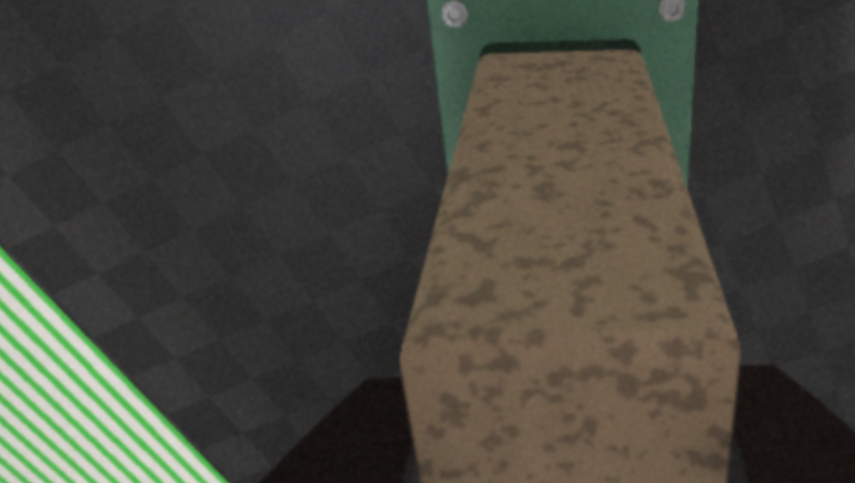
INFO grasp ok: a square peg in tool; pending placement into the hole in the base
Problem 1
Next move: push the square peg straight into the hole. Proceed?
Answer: Yes. It's lined up and straight, so slide it straight in.
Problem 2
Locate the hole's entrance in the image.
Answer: (562,120)
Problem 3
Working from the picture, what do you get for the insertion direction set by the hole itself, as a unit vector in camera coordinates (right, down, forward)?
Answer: [-0.03, -0.55, 0.83]
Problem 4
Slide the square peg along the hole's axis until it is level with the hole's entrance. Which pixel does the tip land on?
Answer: (562,120)
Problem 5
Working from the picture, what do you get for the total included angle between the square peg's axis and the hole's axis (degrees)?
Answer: 0 degrees
